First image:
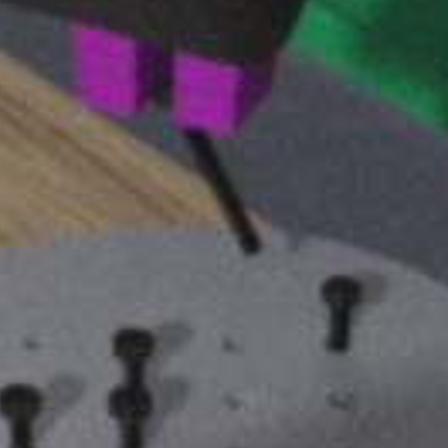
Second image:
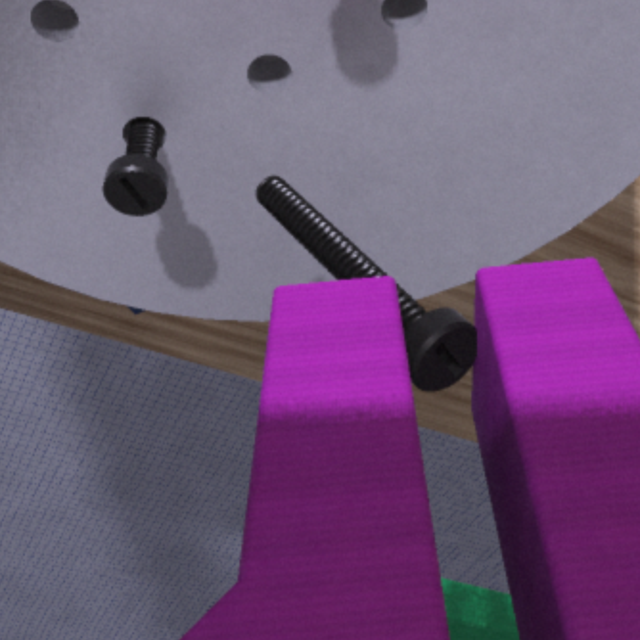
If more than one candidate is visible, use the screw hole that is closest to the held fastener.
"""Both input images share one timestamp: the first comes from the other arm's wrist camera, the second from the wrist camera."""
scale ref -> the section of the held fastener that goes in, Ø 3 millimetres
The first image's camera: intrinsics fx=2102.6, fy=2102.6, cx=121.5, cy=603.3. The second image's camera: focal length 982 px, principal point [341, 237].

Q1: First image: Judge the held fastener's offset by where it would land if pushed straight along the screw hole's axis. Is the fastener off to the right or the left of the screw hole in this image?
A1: The right

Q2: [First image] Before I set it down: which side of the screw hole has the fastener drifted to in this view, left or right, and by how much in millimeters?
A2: Right, 2.0 millimeters

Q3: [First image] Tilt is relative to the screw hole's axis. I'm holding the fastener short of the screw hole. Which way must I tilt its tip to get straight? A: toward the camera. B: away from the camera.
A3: B

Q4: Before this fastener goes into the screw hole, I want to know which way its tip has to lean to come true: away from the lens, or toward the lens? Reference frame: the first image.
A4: Away from the lens

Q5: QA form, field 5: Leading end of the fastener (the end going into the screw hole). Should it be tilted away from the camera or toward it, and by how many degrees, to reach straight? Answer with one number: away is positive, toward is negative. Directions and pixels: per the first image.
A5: 7°

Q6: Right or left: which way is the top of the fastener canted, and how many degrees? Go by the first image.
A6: Left, 27 degrees

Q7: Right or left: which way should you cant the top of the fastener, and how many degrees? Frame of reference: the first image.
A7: Right, 27 degrees

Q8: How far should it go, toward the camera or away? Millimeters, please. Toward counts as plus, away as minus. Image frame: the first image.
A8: +3.7 mm

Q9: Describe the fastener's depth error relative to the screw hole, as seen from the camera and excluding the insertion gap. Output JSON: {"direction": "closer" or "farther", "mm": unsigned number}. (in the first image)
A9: {"direction": "farther", "mm": 3.7}

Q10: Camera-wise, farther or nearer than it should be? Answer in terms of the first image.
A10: Farther
